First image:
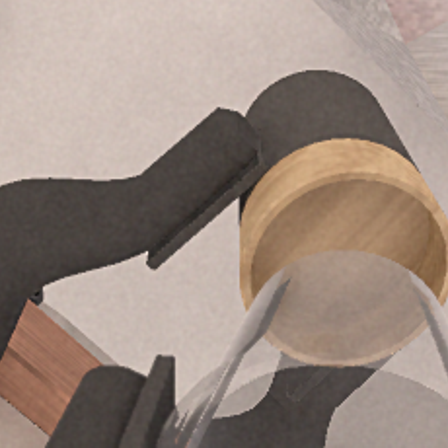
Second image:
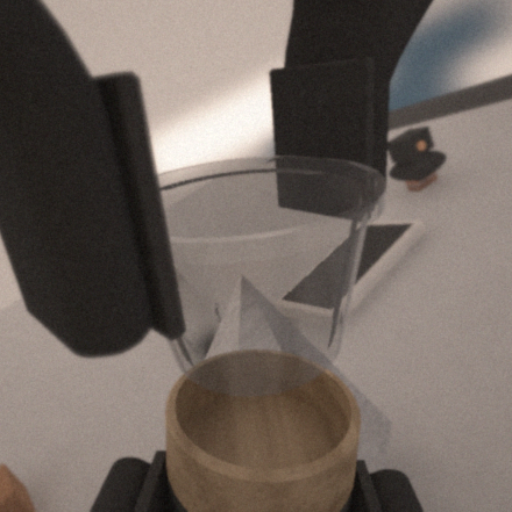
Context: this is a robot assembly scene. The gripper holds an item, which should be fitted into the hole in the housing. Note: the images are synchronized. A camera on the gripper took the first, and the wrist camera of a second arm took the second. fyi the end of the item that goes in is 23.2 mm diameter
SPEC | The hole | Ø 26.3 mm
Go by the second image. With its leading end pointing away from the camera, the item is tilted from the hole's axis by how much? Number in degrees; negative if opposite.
8.7
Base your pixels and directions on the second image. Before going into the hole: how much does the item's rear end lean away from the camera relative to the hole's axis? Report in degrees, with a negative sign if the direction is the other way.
-8.7
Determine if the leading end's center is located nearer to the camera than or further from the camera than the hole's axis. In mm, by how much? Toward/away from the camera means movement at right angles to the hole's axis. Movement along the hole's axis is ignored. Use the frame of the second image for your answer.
Nearer, 2.3 mm
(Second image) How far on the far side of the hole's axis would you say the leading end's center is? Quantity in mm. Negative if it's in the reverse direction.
-2.3
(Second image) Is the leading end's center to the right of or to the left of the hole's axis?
Left
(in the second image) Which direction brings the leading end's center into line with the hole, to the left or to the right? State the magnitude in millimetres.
Right, 1.3 mm
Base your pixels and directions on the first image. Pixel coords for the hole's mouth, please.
(350, 272)
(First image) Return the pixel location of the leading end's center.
(346, 343)
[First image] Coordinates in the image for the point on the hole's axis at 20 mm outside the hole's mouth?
(384, 391)
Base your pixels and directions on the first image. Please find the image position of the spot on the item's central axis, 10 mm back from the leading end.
(343, 416)
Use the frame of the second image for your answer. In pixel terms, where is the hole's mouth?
(262, 398)
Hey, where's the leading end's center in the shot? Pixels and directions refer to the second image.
(257, 332)
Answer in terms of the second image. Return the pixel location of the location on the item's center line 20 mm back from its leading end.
(241, 194)
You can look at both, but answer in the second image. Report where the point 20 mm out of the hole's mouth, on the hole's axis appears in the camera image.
(268, 274)
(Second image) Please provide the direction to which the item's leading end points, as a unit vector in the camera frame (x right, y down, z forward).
[0.10, 0.92, 0.39]
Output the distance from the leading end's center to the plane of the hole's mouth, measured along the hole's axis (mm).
12.2 mm
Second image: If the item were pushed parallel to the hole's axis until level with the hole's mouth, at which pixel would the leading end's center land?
(253, 407)
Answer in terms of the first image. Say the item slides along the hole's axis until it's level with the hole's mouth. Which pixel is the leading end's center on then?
(331, 276)
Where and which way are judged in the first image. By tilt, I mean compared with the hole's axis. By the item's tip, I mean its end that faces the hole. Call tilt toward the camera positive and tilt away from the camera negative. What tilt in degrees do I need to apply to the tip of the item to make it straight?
+2.7°
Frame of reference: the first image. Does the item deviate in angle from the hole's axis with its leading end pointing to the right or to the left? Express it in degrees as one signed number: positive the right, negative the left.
10.9
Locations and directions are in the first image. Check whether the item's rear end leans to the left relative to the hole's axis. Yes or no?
Yes
